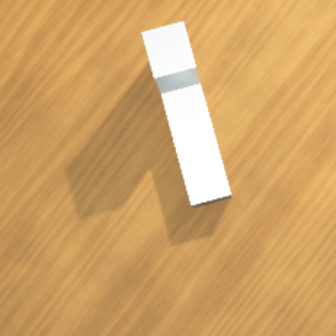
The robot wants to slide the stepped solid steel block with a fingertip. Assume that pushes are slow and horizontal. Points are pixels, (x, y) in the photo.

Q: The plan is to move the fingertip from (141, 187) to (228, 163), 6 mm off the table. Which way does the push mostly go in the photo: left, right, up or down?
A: right

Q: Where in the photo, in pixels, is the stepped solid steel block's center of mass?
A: (183, 100)

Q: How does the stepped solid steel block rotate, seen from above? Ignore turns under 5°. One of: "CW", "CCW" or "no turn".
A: CCW
